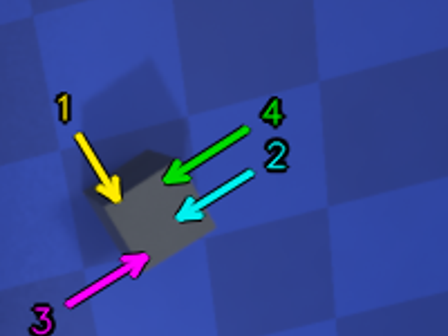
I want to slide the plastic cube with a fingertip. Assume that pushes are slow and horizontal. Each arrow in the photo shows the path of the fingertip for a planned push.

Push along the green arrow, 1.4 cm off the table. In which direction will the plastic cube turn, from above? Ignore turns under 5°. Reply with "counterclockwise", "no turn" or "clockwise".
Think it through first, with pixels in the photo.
The push goes from (245, 129) to (167, 180).
In the photo, it goes mostly left.
The center of mass is at (145, 208). Projected to the push's height, it's at (149, 210).
The push's line passes above the center of mass.
Pushing left, above the center of mass, turns it counterclockwise.
Answer: counterclockwise
